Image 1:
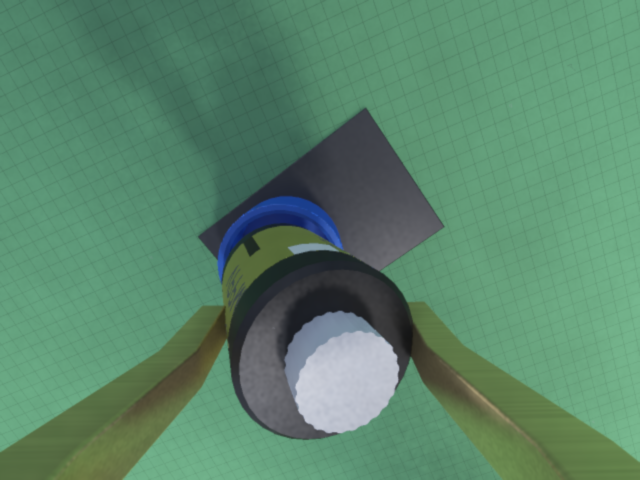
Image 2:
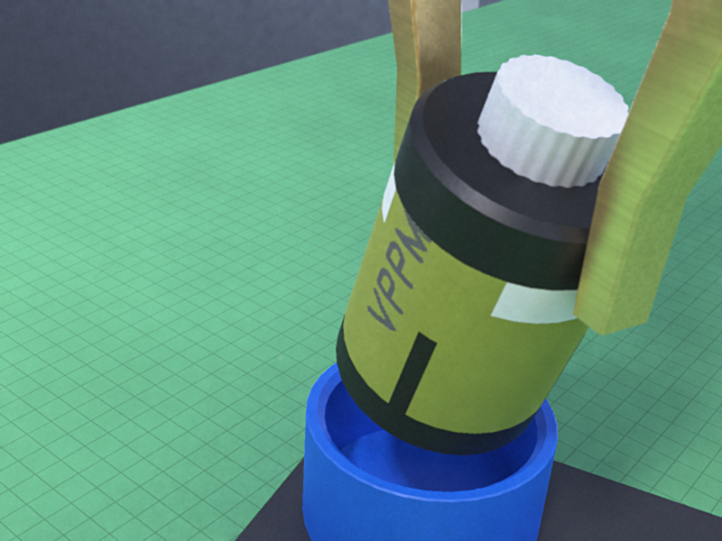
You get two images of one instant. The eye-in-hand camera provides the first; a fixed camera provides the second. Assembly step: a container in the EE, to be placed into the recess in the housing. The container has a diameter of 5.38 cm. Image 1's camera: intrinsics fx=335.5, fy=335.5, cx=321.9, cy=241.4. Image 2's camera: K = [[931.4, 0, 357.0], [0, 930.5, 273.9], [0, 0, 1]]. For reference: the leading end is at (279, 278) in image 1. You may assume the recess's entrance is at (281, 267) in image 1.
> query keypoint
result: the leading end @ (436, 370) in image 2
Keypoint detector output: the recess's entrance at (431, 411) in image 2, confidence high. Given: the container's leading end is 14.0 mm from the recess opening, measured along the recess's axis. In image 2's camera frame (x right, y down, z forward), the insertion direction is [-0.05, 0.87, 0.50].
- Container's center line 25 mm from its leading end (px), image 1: (291, 296)
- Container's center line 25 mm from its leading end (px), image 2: (466, 305)
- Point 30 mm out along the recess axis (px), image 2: (442, 316)
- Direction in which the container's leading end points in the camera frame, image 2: [-0.23, 0.69, 0.69]
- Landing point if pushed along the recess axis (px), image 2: (431, 413)
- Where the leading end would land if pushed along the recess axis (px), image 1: (283, 268)

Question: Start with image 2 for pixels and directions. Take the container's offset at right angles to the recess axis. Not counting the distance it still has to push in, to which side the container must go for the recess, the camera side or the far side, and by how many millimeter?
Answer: To the far side, 1 mm.

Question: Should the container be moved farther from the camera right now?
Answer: Yes

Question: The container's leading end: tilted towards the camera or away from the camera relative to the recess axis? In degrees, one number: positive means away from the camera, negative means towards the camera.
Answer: 13

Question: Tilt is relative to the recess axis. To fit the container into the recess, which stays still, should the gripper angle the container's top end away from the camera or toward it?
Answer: Angle the top end 13 degrees away from the camera.
